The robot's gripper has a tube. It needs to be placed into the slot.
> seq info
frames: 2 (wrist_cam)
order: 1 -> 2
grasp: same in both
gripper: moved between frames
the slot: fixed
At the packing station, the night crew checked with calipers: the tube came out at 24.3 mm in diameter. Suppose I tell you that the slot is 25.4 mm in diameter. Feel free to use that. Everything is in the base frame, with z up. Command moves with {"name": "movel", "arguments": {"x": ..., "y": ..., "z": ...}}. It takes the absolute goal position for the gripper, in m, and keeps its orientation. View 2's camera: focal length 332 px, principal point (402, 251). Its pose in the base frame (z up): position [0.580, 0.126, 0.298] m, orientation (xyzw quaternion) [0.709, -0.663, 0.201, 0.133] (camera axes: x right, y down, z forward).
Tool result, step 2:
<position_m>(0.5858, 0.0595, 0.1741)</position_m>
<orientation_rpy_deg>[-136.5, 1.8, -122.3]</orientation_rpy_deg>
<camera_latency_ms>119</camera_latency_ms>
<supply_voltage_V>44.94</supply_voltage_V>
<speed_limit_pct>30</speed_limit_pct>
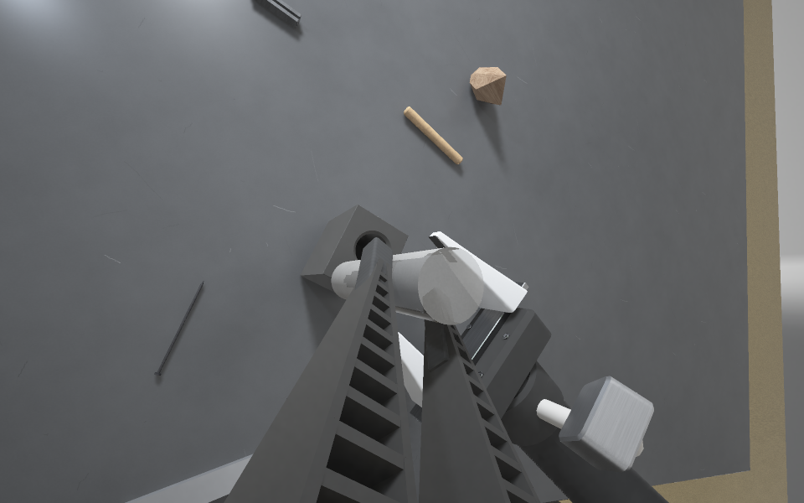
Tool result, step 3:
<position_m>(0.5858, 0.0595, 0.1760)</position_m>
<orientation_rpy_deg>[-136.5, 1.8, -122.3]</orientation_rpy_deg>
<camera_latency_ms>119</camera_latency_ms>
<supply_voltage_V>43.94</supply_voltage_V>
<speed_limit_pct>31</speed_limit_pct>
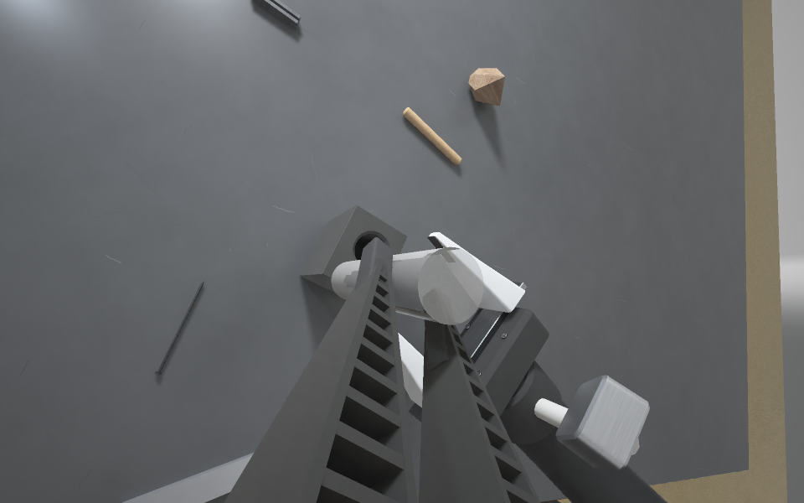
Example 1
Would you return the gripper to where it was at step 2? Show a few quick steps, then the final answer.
Now at (0.5858, 0.0595, 0.1760)
Move by (0.0000, 0.0000, -0.0019)
x: 0.5858 + 0.0000 = 0.5858
y: 0.0595 + 0.0000 = 0.0595
z: 0.1760 - 0.0019 = 0.1741
Final answer: {"name": "movel", "arguments": {"x": 0.5858, "y": 0.0595, "z": 0.1741}}
